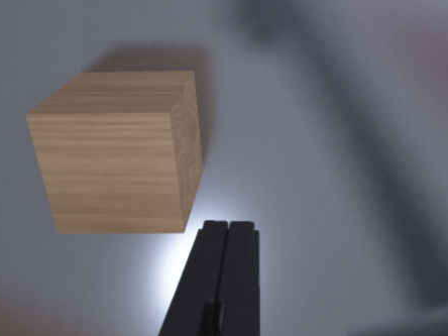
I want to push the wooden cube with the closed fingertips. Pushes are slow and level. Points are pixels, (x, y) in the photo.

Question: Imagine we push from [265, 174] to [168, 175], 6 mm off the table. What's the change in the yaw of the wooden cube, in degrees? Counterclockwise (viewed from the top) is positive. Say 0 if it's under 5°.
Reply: -27
